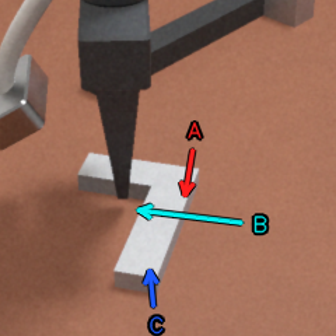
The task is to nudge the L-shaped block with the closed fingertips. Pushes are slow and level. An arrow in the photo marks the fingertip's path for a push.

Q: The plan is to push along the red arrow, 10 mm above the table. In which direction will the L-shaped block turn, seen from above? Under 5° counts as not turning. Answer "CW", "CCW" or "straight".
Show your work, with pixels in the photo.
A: The push goes from (192, 150) to (185, 194).
In the photo, it goes mostly down.
The center of mass is at (146, 208).
The push's line passes right of the center of mass.
Pushing down, right of the center of mass, turns it clockwise.
Answer: CW
